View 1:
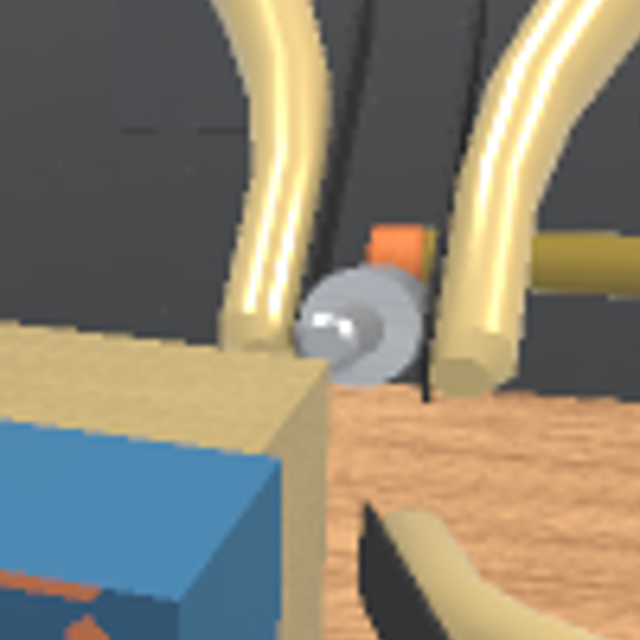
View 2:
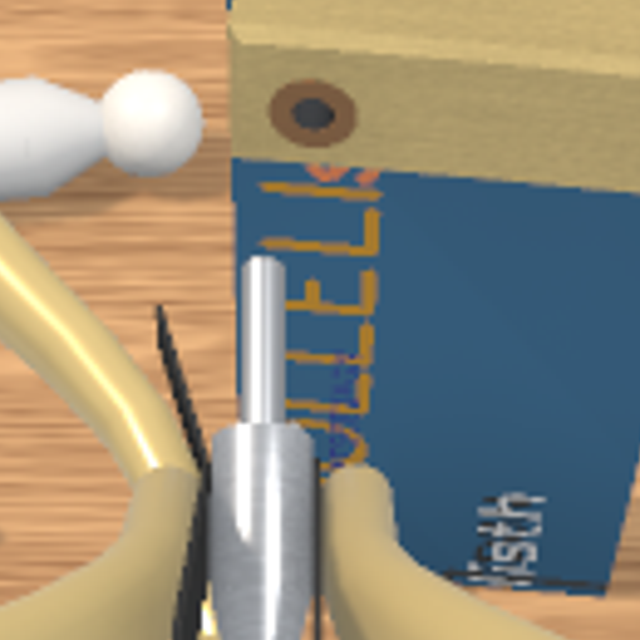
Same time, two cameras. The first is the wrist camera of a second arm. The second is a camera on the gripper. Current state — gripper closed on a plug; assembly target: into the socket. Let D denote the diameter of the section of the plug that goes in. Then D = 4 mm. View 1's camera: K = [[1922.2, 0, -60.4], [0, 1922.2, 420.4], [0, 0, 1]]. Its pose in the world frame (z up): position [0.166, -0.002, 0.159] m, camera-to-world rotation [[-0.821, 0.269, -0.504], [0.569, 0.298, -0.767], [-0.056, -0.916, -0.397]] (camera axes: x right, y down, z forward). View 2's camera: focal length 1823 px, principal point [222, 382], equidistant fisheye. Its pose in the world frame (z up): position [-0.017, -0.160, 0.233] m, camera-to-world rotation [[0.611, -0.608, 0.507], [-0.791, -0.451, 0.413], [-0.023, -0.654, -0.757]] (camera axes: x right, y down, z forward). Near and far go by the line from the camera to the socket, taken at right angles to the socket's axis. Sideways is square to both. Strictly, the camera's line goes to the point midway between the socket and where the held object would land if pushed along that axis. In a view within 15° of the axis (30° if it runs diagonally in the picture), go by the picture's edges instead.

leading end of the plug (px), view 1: [325, 344]
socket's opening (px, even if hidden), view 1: [188, 467]
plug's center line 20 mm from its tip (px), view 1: [361, 327]
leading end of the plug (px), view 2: [263, 262]
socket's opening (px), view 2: [312, 114]
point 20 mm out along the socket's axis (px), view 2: [290, 252]
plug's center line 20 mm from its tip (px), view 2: [261, 462]
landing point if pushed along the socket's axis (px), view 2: [289, 113]
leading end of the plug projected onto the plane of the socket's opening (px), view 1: [226, 474]

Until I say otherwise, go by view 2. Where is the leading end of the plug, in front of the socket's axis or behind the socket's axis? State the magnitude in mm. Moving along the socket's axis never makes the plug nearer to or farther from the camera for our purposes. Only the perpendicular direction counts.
0.4 mm behind

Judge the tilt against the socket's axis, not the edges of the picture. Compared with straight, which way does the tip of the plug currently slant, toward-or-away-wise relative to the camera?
Toward the camera

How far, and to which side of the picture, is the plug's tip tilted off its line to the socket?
8° to the left

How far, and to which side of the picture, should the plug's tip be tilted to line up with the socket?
8° to the right

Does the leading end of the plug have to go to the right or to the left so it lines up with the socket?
right

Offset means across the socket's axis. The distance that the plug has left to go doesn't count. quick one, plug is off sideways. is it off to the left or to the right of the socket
to the left
